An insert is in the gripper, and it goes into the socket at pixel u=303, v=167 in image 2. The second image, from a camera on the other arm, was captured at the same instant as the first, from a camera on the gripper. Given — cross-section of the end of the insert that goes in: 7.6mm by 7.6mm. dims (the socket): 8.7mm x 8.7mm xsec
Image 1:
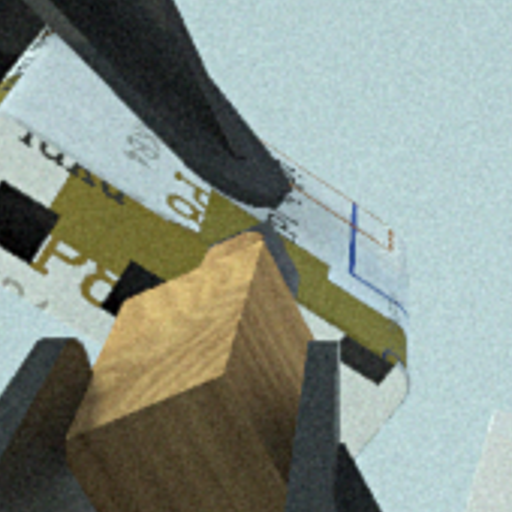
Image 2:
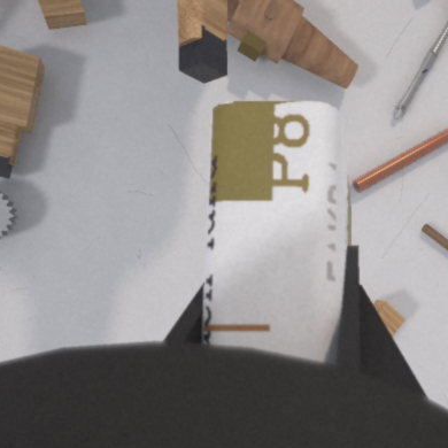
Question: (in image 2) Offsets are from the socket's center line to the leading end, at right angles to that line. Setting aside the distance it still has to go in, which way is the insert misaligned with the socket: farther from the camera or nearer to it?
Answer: Farther

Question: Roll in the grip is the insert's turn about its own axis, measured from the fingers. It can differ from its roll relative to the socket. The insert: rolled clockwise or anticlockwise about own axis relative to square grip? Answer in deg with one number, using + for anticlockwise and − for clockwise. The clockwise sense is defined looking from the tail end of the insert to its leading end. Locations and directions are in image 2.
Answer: 25

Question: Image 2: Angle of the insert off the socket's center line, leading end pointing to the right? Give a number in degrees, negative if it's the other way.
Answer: 3

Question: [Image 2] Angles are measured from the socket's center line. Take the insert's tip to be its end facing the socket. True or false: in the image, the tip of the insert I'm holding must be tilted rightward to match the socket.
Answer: False

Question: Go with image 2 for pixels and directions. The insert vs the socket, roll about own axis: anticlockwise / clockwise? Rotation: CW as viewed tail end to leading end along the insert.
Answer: Clockwise

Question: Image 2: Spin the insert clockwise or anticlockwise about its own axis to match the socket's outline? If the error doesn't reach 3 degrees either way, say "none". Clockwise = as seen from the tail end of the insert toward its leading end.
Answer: Anticlockwise

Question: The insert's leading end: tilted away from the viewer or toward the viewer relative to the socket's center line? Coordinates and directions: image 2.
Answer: Away

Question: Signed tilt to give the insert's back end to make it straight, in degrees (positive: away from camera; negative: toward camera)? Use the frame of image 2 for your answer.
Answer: +3°

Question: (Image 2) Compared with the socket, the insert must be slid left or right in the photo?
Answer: Right

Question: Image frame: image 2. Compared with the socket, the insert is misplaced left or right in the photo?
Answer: Left
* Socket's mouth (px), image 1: [142, 300]
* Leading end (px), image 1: [255, 260]
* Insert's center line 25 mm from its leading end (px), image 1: [227, 351]
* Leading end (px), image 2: [203, 73]
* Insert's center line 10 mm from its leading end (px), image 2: [203, 32]
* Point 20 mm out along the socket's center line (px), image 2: [305, 80]
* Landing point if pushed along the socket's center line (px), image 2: [199, 174]
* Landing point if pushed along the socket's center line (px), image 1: [270, 181]

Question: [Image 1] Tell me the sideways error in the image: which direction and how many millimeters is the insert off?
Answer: Right, 11.9 mm

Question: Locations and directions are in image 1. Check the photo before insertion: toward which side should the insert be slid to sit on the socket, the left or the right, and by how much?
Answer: The left, 11.9 mm
